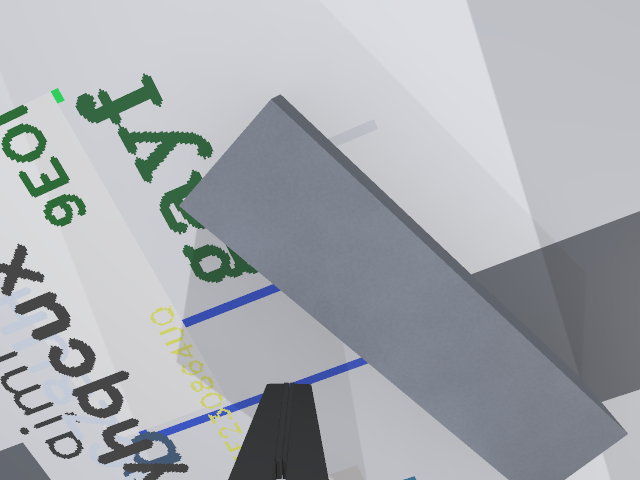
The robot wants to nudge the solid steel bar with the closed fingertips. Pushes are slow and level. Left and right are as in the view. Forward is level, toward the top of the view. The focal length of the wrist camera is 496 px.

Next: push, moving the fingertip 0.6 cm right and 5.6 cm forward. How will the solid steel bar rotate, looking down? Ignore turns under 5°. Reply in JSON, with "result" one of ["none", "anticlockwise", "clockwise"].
{"result": "clockwise"}
